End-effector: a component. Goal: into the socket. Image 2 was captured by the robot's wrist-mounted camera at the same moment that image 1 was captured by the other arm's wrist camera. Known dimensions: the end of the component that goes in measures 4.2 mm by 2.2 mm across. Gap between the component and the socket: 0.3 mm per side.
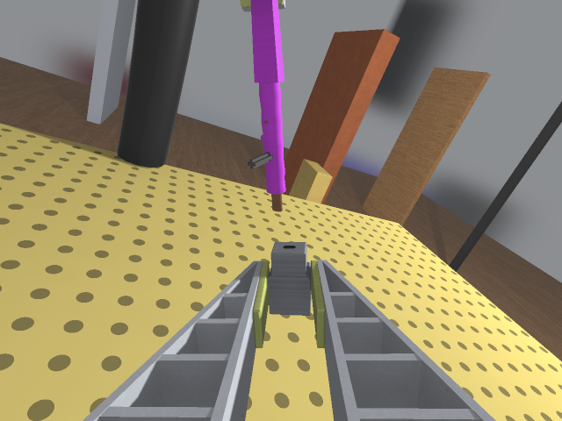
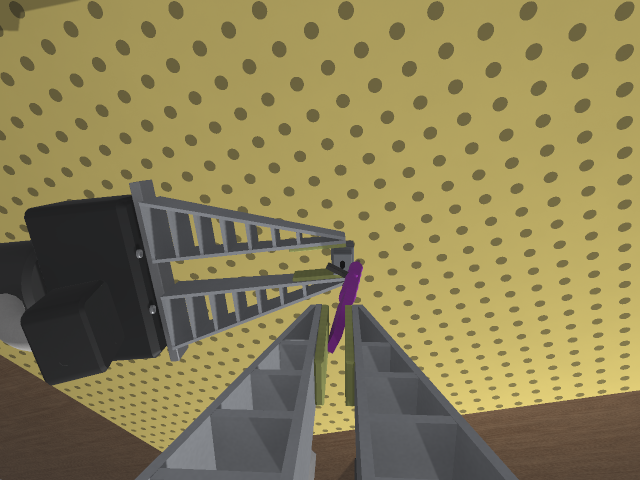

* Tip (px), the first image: (277, 210)
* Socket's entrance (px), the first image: (289, 247)
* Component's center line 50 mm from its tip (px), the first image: (268, 65)
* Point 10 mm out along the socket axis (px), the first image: (288, 221)
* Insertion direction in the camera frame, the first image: [0.04, 0.95, 0.31]
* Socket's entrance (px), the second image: (342, 264)
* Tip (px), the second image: (357, 263)
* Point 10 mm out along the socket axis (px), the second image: (342, 270)
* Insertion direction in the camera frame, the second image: [0.07, -0.25, 0.97]
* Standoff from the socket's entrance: 11.7 mm
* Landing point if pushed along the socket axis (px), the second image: (356, 256)
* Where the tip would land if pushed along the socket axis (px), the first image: (278, 238)
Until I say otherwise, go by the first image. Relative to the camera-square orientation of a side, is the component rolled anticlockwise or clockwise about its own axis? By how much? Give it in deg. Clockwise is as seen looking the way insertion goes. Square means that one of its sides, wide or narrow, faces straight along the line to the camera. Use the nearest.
Unclear from this view: somewhere between 59° clockwise and 17° clockwise. A closer look or another angle would help.
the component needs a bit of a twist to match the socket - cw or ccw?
ccw
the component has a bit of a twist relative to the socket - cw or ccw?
cw
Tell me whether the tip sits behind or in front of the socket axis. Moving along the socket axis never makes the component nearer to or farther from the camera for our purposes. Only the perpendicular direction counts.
Behind
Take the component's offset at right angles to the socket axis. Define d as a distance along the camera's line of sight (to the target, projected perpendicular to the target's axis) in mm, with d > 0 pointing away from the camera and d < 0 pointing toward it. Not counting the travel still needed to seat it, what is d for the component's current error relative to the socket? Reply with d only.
8.4
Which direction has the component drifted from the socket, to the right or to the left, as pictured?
It has drifted to the left.
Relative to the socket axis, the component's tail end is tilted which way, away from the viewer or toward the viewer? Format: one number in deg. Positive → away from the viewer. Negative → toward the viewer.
-7
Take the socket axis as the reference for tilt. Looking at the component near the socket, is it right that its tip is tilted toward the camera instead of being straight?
No
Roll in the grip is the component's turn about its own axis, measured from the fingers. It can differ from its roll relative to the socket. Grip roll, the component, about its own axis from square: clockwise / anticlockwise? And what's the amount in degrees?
Hard to tell from this view: probably between 29° clockwise and 2° anticlockwise. A closer look or another angle would help.
